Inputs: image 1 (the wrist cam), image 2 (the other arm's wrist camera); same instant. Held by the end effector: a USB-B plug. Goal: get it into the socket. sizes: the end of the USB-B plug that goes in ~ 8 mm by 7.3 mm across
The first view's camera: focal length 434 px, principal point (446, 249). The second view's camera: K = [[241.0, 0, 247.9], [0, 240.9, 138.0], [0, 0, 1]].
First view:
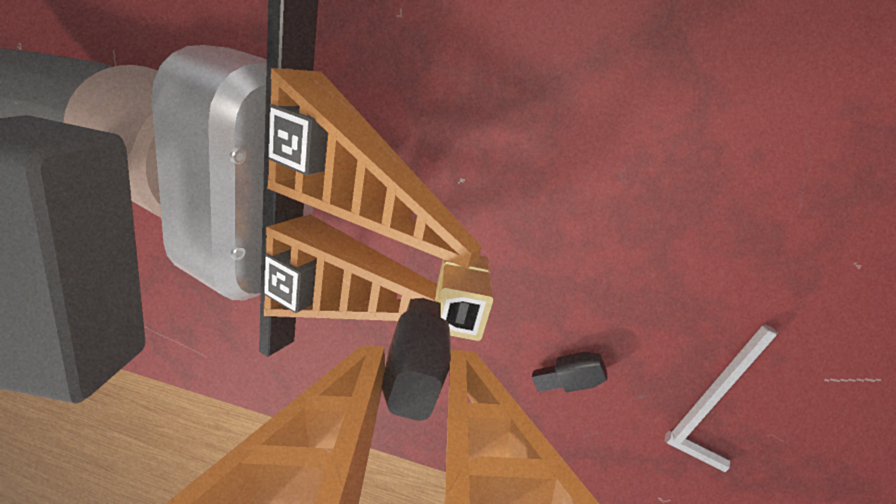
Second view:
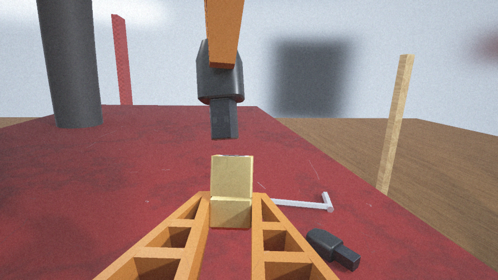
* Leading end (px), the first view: (421, 312)
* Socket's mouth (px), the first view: (462, 315)
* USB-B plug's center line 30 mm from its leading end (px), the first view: (414, 394)
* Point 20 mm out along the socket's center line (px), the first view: (462, 367)
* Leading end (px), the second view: (224, 139)
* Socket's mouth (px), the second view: (233, 155)
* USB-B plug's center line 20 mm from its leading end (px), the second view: (220, 75)
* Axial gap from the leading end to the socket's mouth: 5.5 mm
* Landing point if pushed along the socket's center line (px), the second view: (223, 156)
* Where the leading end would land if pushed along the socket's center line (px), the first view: (423, 299)

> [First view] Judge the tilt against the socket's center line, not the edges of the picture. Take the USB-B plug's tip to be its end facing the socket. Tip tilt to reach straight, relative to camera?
5.1° toward the camera.

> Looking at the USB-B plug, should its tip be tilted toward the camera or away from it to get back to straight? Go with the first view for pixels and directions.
toward

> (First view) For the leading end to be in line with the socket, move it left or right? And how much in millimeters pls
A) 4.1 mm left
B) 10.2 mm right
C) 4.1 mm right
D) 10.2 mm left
B

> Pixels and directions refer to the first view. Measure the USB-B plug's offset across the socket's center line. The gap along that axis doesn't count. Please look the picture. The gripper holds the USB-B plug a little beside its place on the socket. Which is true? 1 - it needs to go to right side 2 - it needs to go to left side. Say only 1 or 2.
1

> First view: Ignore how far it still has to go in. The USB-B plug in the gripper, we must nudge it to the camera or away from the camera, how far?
Away from the camera, 3.8 mm.

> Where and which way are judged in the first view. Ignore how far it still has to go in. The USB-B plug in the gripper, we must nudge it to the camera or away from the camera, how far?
Away from the camera, 3.8 mm.

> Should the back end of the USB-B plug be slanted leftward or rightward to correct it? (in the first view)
It should be slanted leftward.

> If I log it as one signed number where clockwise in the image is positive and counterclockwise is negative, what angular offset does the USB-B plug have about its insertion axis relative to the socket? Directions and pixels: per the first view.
6.2°

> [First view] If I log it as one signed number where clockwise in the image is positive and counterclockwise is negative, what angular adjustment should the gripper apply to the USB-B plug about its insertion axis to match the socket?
-6.2°

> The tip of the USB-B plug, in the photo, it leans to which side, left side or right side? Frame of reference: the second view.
right

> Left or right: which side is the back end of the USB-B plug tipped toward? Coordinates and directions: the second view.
Left
